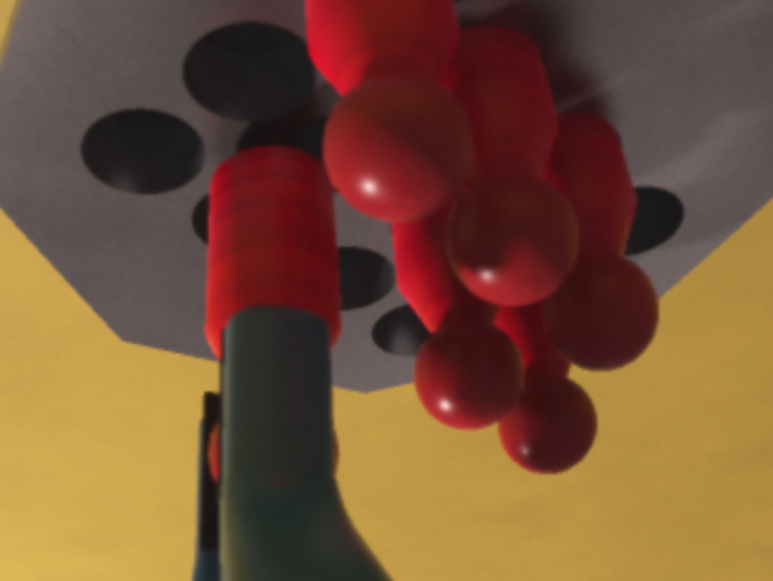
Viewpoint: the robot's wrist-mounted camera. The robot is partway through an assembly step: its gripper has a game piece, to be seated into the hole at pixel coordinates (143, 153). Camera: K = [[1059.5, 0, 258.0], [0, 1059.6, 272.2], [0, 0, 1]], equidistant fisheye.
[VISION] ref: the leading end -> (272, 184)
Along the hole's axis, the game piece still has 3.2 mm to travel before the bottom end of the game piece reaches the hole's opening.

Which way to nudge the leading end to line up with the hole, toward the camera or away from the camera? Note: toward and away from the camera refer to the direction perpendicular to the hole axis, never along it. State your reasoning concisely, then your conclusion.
Leading end at (272, 184), hole at (143, 153)
Gap along the axis ≈ 3.2 mm
Pushed straight in, it lands at (271, 164)
Its miss has a component of 7.6 px away from the camera
Scale that way ≈ 5.52 px/mm
Offset = 7.6 / 5.52 = 1.4 mm
Answer: Toward
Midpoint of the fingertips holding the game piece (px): (258, 366)
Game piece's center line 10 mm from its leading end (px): (272, 250)
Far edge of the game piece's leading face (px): (268, 218)
